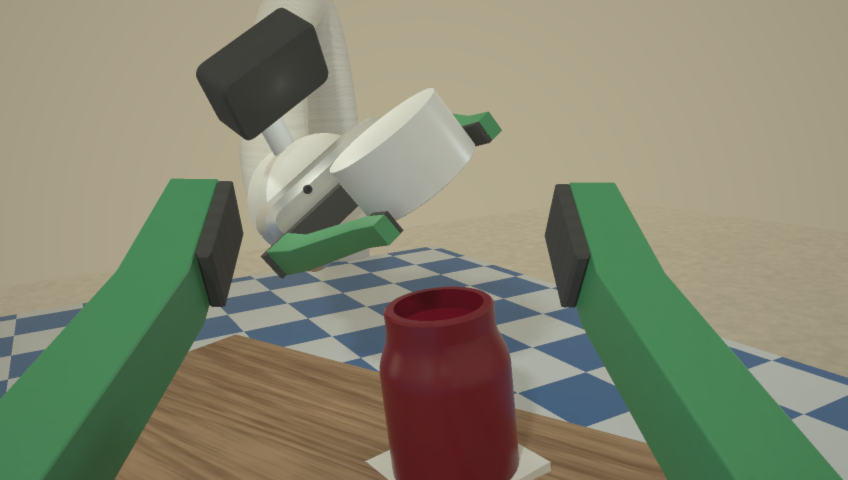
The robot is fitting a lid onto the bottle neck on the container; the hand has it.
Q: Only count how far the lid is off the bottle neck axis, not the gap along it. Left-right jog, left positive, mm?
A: -1.0 mm

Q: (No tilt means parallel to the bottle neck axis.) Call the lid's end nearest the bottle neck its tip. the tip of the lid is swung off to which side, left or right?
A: right

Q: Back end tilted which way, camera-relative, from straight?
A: Toward the camera.
